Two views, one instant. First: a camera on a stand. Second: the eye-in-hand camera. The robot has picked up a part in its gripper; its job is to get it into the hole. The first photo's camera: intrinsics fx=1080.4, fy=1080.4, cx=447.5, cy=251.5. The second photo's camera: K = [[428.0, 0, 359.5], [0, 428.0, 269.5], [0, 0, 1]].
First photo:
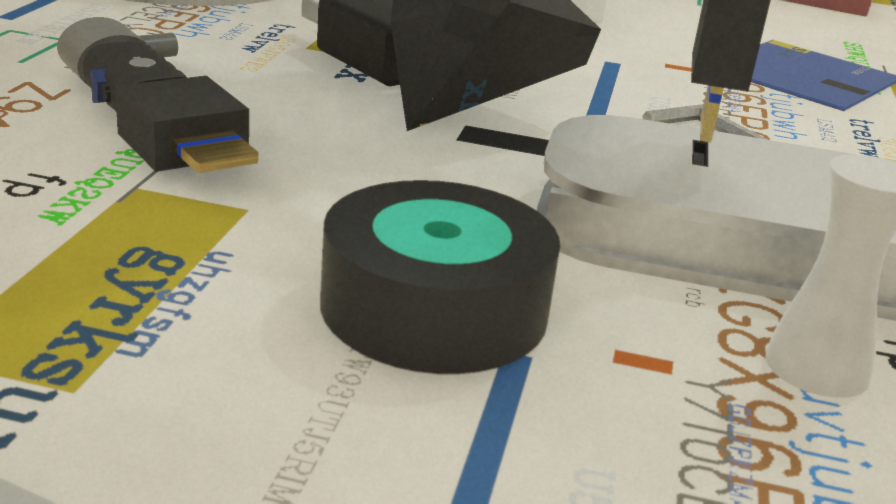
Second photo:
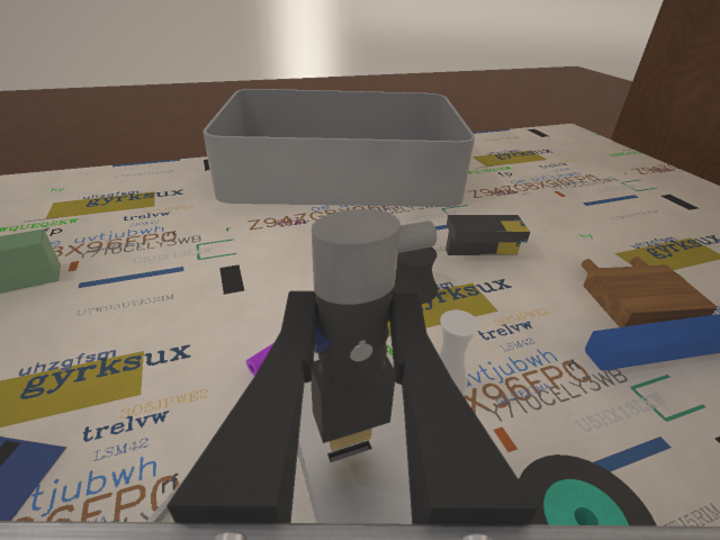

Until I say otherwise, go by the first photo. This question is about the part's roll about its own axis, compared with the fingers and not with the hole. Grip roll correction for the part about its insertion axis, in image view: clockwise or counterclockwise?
clockwise

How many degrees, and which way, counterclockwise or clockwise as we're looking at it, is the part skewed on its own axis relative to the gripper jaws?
20 degrees counterclockwise
